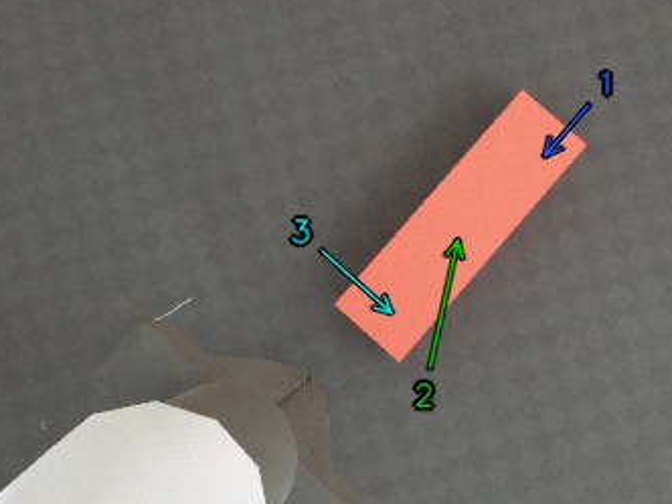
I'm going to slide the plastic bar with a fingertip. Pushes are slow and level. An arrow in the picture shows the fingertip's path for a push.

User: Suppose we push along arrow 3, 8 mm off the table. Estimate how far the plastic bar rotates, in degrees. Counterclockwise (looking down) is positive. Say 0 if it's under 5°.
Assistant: 23
